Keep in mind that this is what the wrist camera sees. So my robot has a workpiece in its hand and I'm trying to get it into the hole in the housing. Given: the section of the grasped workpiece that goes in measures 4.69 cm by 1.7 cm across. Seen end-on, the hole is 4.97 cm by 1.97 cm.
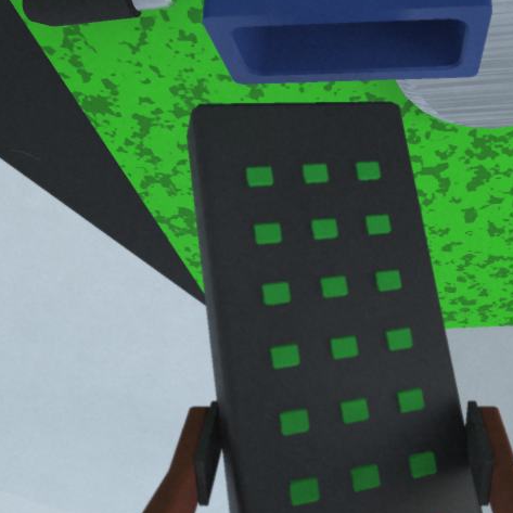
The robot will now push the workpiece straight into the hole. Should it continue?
No. Tilt the workpiece's rear end 10° to the left, pivoting on its tip. Twist it 23° anticlockwise, as seen from its rear end. Shift the workpiece 12 mm to the right and 8 mm nearer to the camera. Then guide it straight in.
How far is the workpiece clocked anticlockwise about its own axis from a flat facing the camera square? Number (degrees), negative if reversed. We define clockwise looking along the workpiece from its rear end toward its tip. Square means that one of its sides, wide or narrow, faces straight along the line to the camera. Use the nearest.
-17
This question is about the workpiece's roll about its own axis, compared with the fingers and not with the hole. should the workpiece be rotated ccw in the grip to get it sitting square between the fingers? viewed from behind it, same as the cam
yes
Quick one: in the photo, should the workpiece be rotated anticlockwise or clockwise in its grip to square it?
It should be rotated anticlockwise in its grip.
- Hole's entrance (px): (349, 49)
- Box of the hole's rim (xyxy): [227, 19, 467, 75]
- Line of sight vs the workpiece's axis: 66°
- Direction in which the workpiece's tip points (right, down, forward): [-0.16, -0.96, 0.24]
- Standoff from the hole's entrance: 13 mm
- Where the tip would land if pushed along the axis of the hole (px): (295, 65)
